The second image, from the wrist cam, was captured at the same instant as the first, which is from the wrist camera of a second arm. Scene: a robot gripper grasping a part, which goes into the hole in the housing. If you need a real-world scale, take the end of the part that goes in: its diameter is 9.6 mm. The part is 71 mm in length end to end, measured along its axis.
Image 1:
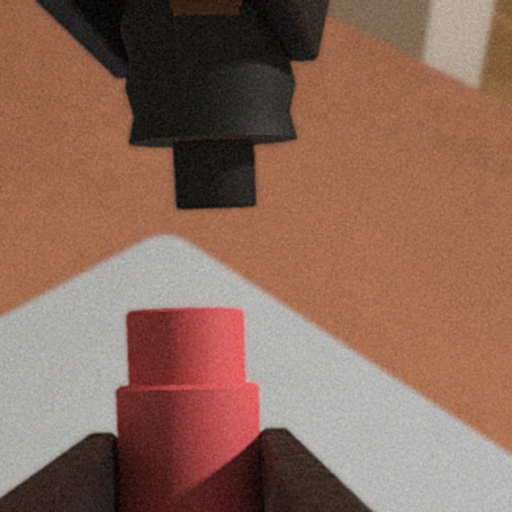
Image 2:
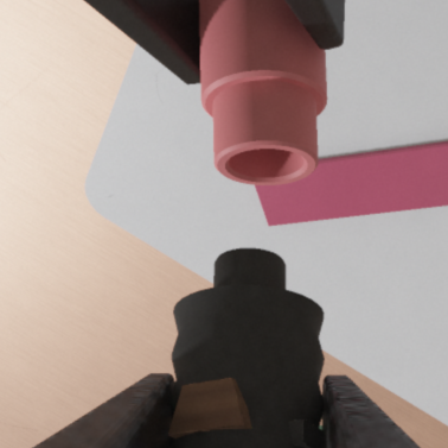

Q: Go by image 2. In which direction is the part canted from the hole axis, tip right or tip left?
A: right
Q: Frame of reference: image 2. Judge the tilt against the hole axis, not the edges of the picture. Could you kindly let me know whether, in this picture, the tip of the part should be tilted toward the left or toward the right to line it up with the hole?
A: The tip should be tilted toward the left.
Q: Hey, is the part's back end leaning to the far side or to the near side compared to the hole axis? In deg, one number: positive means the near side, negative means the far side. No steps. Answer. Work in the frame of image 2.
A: 6.8
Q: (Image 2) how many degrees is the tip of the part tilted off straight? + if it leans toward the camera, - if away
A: -6.8°
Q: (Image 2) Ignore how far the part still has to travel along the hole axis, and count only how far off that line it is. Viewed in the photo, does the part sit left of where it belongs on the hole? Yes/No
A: Yes
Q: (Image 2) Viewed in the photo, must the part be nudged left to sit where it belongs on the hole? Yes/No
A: No
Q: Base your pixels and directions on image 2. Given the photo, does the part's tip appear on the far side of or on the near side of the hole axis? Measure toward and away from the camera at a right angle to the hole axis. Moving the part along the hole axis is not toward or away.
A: far side
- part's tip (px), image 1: (216, 208)
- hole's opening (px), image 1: (184, 310)
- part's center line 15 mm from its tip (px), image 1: (210, 73)
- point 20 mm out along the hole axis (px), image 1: (179, 133)
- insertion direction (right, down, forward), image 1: [0.02, 1.00, 0.09]
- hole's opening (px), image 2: (266, 166)
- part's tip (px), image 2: (250, 262)
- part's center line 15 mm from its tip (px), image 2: (248, 369)
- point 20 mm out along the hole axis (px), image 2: (270, 314)
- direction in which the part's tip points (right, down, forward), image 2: [-0.01, -0.96, 0.29]
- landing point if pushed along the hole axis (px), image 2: (248, 178)
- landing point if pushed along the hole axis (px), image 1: (219, 310)
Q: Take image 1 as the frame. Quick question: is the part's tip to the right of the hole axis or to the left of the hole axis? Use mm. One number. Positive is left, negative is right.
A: -4.0
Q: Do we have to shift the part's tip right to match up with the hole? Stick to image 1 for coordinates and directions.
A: no
